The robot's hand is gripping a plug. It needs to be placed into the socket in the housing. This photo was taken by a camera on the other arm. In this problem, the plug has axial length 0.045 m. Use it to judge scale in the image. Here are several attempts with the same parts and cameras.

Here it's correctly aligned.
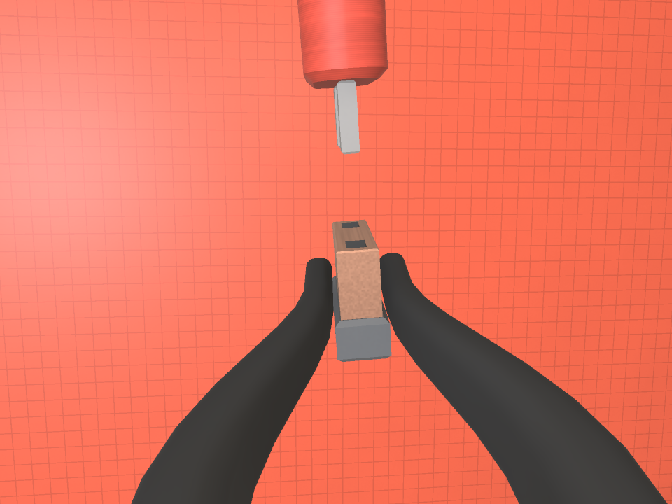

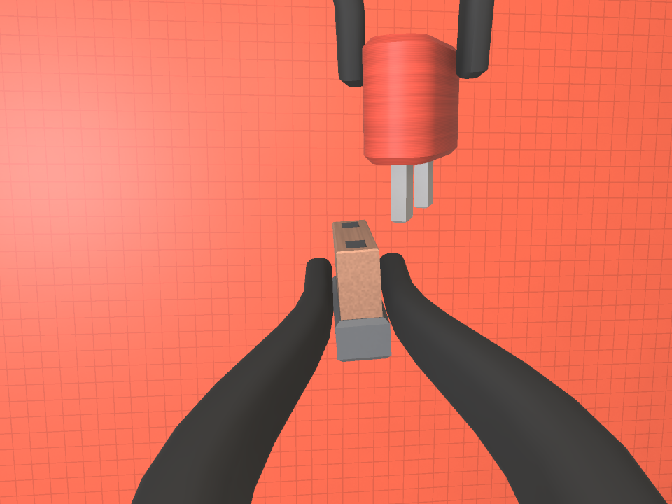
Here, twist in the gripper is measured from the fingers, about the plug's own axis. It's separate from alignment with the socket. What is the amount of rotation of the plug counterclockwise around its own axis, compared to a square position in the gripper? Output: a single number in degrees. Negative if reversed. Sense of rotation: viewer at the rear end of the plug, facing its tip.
-25

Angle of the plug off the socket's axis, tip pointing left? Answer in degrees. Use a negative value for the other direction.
+2

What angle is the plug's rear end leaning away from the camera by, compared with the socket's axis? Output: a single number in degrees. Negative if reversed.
0

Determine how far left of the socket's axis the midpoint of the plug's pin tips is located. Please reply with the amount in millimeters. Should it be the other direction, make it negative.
-16.4

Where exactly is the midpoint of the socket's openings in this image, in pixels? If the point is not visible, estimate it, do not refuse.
(352, 233)

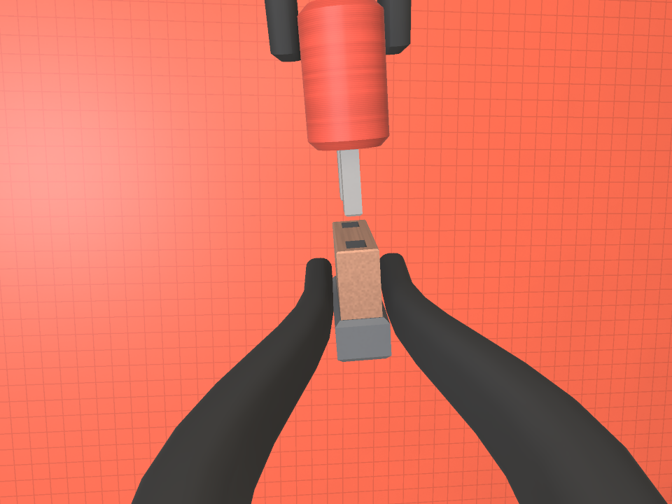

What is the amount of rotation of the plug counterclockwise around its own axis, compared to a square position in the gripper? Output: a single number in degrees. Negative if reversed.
0

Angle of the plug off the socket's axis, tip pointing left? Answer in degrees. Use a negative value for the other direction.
0

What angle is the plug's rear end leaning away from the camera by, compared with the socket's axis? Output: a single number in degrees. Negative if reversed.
0

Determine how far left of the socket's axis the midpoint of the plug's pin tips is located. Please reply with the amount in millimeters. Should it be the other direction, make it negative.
+0.2

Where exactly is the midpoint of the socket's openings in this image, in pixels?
(352, 233)

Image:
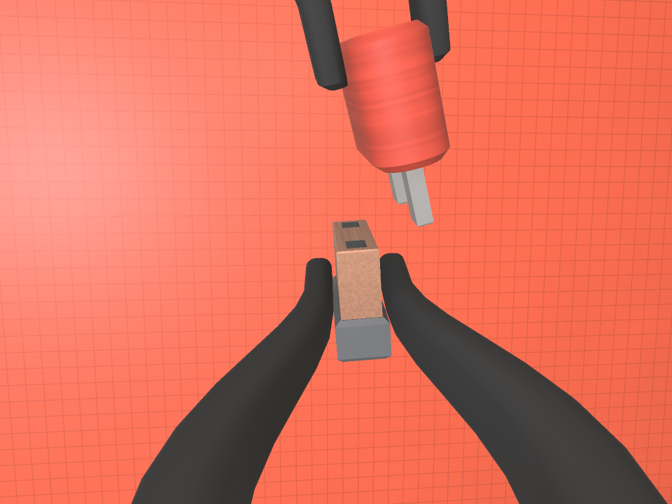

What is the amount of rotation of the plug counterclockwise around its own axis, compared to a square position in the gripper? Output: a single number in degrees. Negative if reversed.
0

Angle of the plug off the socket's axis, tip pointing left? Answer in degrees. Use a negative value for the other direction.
-10

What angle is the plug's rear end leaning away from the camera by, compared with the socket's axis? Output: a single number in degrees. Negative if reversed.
-6

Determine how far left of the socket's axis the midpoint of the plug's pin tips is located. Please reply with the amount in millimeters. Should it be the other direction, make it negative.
-15.6

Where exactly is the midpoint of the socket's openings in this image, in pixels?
(352, 233)

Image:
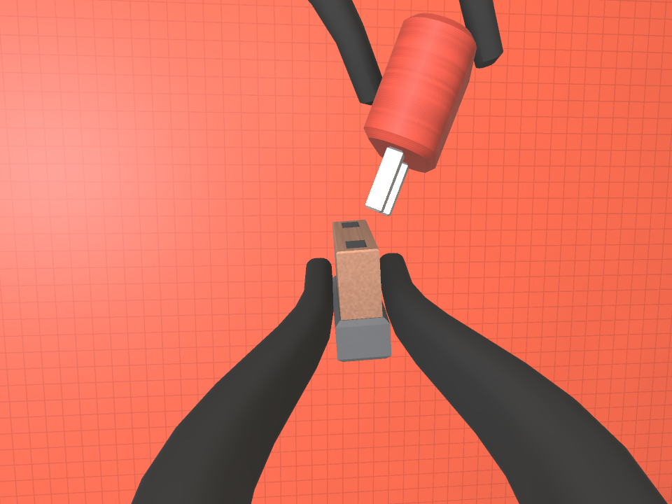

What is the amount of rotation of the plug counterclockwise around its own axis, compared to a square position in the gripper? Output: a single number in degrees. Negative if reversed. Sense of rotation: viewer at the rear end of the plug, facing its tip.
+9

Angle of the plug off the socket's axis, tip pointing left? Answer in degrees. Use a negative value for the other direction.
+24

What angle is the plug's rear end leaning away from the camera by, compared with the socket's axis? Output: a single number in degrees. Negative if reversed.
+11

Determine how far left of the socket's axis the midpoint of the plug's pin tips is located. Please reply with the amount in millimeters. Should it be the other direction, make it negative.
-7.0

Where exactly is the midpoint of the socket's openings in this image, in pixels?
(352, 233)

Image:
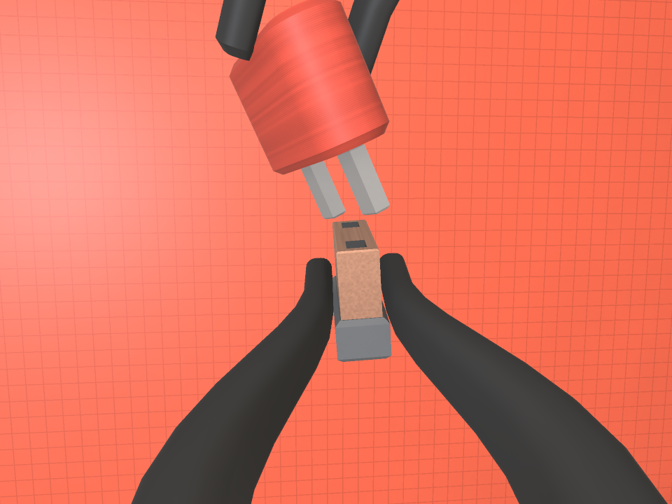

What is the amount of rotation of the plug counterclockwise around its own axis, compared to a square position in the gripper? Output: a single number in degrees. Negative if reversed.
-6

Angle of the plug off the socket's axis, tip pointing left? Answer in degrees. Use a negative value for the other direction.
-20

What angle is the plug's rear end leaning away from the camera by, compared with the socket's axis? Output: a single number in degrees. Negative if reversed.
+2

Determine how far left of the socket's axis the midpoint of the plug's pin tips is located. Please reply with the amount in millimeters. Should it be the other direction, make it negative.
-0.7

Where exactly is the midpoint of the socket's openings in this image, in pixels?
(352, 233)

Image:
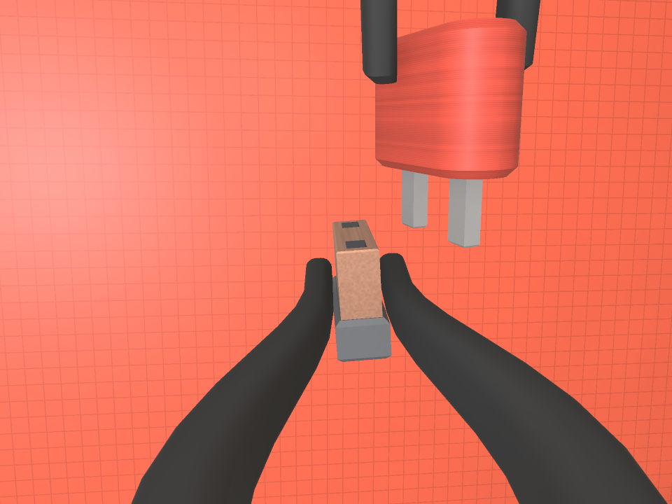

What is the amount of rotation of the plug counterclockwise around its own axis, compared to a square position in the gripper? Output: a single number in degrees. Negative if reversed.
+19

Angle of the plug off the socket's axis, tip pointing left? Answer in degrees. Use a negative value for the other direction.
+3

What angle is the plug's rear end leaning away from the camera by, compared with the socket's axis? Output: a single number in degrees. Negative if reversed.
0

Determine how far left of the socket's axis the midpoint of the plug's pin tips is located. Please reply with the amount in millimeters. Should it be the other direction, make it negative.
-20.5

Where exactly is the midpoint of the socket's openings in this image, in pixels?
(352, 233)

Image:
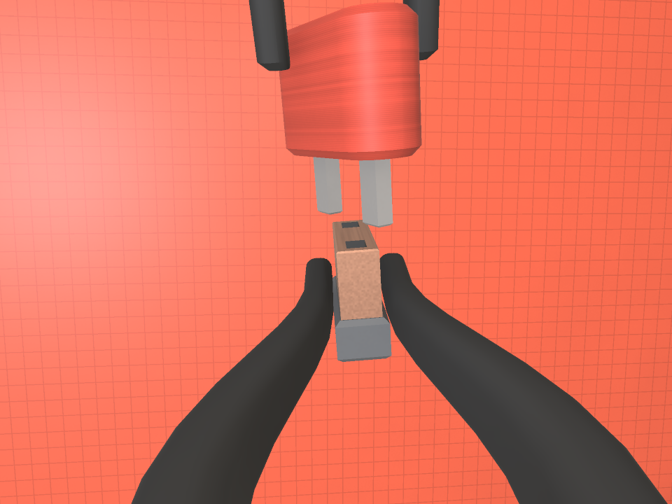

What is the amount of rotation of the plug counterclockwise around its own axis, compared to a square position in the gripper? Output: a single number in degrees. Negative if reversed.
+29

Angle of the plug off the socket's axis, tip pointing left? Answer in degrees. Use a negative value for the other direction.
0

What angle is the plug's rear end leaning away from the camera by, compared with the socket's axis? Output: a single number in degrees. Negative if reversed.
0

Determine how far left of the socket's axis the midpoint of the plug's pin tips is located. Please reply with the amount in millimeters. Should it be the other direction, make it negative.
-0.1

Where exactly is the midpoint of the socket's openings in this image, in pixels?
(352, 233)
